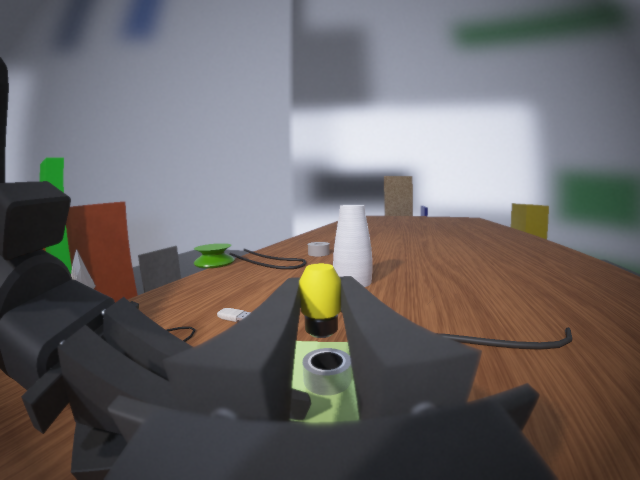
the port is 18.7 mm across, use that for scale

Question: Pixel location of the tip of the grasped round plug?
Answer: (321, 332)
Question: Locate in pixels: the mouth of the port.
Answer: (326, 360)
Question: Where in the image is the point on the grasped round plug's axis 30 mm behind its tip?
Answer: (320, 281)
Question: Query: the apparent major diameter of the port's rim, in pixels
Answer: 33 px
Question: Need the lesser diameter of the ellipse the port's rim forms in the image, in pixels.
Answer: 18 px
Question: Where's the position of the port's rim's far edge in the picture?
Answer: (326, 352)
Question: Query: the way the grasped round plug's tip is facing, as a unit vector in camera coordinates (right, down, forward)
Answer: [0.03, 0.99, 0.16]
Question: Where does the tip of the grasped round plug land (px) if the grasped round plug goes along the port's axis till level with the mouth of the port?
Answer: (322, 359)
